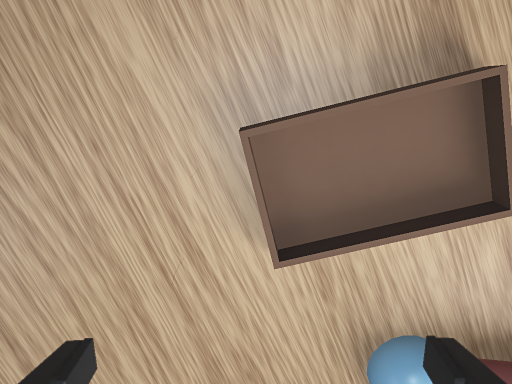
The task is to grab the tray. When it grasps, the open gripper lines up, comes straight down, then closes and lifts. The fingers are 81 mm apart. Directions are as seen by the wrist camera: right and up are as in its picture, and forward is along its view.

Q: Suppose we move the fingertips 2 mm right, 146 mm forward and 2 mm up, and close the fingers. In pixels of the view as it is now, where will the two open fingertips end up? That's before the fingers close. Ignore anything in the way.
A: [195, 253] and [325, 252]

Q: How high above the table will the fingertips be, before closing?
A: 7 mm

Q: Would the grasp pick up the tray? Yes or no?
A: No
